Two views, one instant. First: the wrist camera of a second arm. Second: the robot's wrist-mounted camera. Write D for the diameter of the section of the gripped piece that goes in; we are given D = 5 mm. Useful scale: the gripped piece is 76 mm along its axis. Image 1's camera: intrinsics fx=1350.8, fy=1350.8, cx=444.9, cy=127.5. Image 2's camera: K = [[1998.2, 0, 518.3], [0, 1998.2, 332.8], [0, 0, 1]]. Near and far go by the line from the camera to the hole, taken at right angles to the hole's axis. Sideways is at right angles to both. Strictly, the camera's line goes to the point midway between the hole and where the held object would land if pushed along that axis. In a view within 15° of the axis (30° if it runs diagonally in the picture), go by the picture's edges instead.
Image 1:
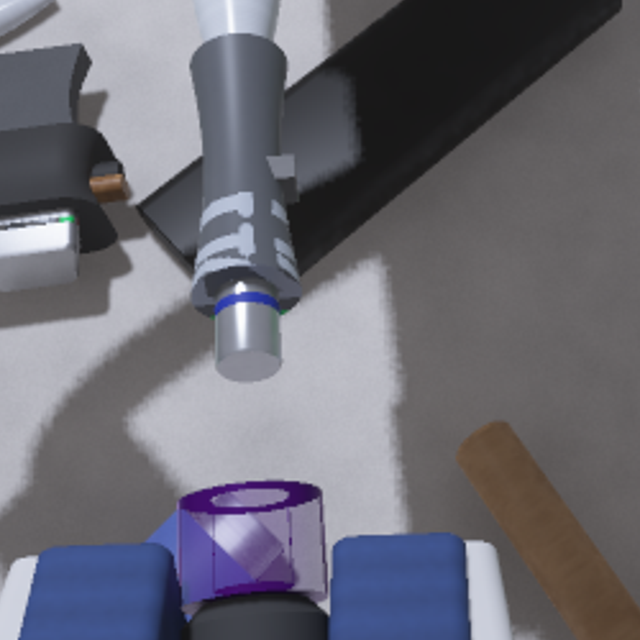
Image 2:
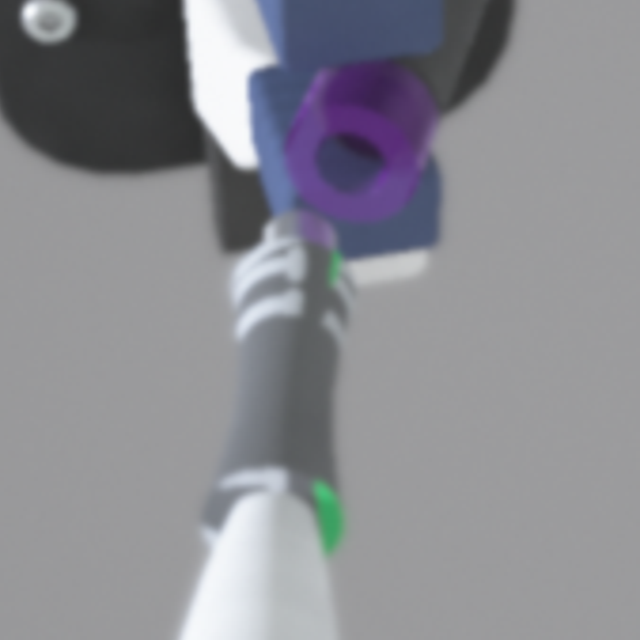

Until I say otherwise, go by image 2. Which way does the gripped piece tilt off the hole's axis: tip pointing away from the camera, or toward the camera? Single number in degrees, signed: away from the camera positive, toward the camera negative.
+4.5

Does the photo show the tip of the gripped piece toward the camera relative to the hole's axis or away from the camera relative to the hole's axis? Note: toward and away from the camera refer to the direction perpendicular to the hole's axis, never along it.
away

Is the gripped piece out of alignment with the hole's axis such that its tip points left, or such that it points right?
left

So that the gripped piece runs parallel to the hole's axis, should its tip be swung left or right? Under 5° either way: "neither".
right
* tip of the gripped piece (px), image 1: x=249, y=367
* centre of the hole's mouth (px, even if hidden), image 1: x=250, y=498
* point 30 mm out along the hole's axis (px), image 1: x=234, y=134
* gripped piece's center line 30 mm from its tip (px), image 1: x=239, y=68
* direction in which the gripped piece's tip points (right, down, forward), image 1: [0.12, 0.78, -0.62]
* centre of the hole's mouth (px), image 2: x=350, y=164
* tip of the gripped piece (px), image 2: x=300, y=237
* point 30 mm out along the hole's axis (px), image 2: x=242, y=414
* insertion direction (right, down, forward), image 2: [0.17, -0.60, 0.78]
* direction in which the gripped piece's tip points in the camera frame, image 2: [-0.03, -0.61, 0.79]
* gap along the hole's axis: 9.4 mm
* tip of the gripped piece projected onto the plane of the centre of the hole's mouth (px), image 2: x=331, y=167
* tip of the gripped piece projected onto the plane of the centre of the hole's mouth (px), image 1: x=254, y=493

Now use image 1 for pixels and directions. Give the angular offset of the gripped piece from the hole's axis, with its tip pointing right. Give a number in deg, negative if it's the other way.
-0.6
